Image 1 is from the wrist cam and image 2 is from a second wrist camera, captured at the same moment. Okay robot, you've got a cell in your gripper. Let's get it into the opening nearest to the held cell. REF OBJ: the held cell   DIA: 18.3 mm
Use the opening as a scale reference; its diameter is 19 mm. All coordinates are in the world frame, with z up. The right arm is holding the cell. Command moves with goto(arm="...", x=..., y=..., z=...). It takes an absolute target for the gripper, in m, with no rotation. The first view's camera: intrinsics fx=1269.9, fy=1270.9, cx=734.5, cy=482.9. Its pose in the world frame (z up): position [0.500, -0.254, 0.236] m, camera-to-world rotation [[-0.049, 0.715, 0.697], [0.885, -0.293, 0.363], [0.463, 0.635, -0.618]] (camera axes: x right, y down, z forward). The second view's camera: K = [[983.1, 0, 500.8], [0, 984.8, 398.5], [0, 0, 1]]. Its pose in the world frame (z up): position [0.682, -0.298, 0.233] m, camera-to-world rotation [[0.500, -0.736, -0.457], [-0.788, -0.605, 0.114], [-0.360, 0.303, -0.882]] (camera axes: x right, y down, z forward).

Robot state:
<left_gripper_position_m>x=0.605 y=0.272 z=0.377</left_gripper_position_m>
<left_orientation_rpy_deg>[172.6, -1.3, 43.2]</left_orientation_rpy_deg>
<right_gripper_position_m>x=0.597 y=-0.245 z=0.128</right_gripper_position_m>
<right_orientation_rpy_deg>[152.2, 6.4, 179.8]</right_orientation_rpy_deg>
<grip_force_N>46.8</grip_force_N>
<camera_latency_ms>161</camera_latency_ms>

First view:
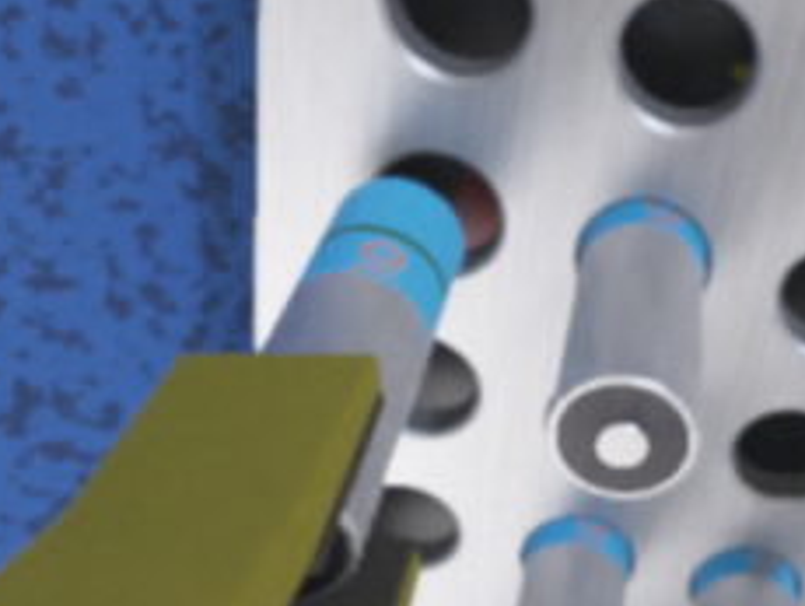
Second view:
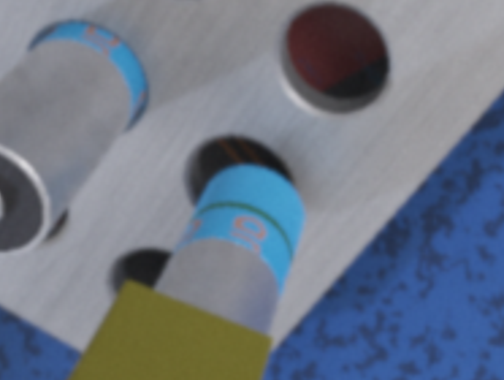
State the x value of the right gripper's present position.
0.597
